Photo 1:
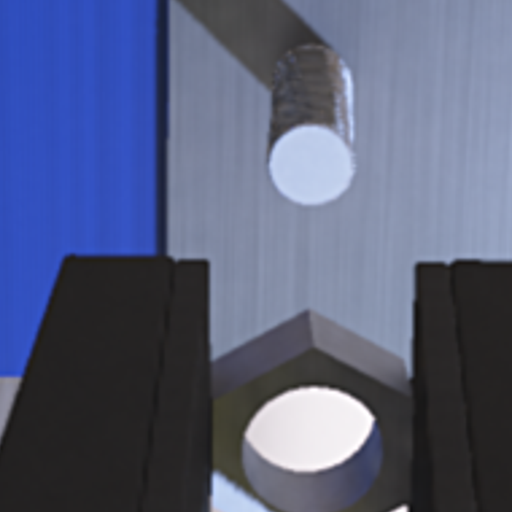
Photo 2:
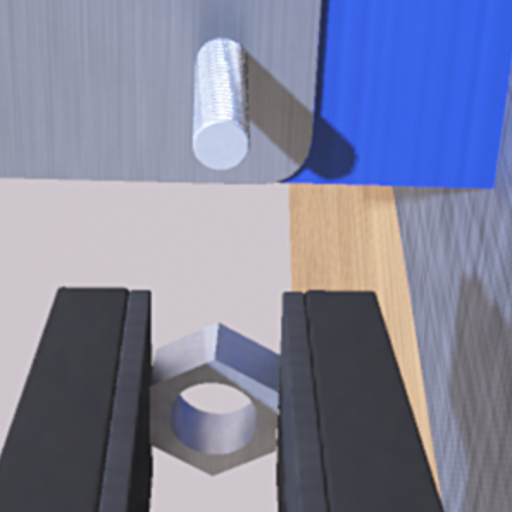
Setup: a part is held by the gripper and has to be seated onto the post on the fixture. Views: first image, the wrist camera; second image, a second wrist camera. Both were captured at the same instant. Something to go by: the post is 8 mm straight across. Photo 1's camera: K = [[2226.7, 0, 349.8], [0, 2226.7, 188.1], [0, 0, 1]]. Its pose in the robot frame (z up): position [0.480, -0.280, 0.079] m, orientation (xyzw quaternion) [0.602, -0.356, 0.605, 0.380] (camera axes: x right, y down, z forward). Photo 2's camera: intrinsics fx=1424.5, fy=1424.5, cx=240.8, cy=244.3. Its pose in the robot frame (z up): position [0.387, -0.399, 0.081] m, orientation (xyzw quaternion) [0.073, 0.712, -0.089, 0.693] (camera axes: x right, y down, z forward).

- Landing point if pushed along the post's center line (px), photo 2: (220, 144)
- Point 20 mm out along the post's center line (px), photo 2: (220, 219)
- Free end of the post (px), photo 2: (221, 145)
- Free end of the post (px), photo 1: (310, 165)
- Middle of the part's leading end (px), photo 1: (307, 409)
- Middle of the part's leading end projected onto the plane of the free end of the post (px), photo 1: (311, 167)
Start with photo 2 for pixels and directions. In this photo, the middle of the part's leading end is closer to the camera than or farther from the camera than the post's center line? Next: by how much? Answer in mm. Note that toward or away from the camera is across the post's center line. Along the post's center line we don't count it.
Closer, 0.2 mm
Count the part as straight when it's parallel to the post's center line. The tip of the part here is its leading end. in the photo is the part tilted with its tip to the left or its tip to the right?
right
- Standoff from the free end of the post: 53.3 mm
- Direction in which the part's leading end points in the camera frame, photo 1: [-0.07, -0.32, 0.95]
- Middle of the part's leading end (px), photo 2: (217, 379)
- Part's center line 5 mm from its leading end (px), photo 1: (311, 441)
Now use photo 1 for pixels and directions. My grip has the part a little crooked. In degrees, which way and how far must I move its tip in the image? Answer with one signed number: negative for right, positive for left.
-3°
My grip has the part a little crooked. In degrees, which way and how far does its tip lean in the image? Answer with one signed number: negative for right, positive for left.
3°
